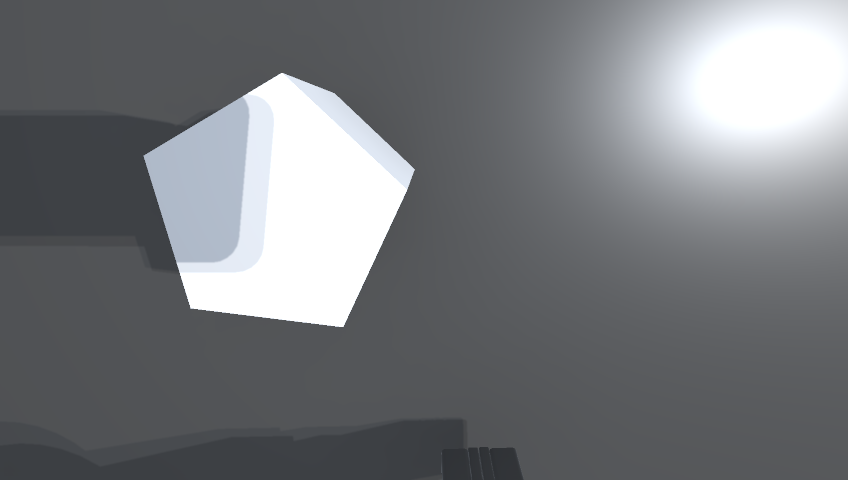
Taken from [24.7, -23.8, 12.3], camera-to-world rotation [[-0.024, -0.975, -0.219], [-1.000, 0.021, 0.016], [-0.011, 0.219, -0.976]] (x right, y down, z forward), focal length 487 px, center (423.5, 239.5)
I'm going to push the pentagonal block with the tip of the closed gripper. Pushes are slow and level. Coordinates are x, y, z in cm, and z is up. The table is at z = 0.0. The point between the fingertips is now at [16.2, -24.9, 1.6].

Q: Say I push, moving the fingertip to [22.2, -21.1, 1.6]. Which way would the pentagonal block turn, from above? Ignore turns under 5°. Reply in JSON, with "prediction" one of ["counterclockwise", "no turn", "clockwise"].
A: {"prediction": "clockwise"}
